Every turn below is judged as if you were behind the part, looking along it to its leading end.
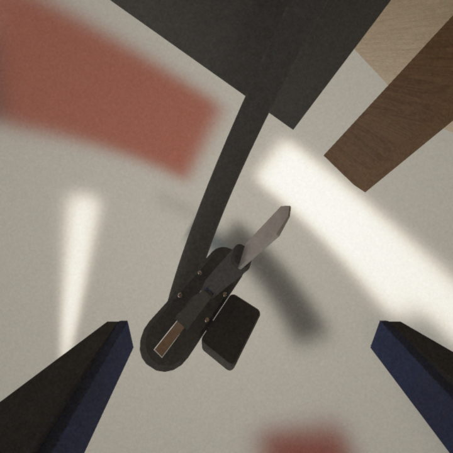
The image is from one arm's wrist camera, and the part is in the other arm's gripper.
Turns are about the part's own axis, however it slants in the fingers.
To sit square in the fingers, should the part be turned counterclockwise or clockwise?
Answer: counterclockwise
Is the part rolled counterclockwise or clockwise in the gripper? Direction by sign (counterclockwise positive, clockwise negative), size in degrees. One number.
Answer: -16
